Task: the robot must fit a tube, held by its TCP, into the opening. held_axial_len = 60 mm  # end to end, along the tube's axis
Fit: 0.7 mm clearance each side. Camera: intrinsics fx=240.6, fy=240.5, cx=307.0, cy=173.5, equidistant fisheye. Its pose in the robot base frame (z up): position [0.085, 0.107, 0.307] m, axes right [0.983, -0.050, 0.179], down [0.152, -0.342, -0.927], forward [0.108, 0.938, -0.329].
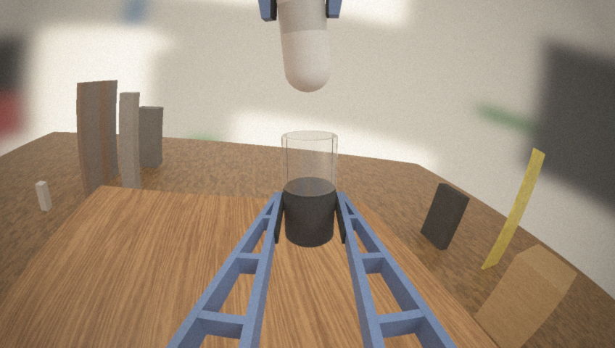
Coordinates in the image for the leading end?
[309, 91]
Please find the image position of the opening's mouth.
[309, 134]
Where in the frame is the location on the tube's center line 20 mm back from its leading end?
[306, 52]
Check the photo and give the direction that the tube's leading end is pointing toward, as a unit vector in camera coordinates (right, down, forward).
[0.09, 0.88, 0.47]
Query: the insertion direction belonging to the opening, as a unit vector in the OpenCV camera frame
[0.00, 0.94, 0.34]
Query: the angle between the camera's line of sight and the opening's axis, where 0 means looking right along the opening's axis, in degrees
79
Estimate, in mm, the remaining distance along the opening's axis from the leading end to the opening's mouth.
22.2 mm
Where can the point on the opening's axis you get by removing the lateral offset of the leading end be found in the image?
[309, 91]
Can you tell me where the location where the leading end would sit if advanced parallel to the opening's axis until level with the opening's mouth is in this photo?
[309, 134]
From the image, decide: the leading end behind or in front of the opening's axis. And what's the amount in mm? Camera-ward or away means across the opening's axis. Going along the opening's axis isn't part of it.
Can't tell exactly from this view: somewhere between 7.0 mm in front and 5.0 mm behind. A closer look or another angle would help.
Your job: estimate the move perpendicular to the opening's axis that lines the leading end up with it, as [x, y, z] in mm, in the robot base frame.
[0.0, -0.5, 0.0]
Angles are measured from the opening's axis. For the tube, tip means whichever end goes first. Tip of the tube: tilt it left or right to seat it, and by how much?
Left by 5°
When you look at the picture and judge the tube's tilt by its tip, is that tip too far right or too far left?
The tip is too far right.
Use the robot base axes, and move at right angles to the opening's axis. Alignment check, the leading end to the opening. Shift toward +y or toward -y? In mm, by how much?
Unclear from this view: probably between 3.0 mm -y and 8.0 mm +y. I'd look again from closer, or from another side.
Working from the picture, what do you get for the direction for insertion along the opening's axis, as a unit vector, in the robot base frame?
[0.18, 0.00, -0.98]
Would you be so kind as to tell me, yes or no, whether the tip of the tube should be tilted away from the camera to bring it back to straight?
No
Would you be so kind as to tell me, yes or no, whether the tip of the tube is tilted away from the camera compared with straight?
Yes
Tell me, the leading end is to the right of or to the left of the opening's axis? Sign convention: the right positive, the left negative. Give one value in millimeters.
0.0
